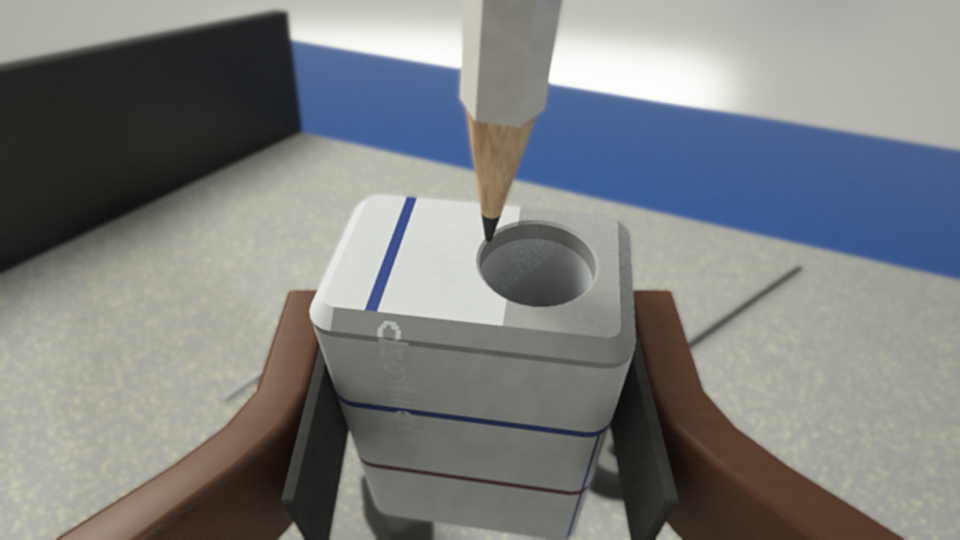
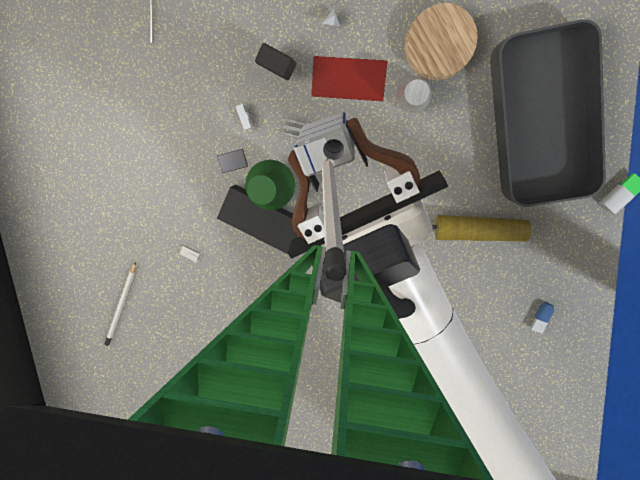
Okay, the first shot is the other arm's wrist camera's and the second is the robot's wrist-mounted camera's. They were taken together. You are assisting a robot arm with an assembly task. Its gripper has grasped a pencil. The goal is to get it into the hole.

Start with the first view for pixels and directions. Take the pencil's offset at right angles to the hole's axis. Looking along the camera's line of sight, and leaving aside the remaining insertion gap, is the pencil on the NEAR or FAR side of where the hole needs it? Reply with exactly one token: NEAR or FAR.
NEAR
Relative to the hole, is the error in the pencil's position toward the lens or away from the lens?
Toward the lens
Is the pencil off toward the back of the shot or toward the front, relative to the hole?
Toward the front
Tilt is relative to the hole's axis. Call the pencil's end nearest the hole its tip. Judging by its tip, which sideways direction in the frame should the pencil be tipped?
Right
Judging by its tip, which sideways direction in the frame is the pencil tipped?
Left
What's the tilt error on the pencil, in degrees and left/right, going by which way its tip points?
3.7° left
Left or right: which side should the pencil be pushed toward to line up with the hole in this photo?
right
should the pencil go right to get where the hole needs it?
yes
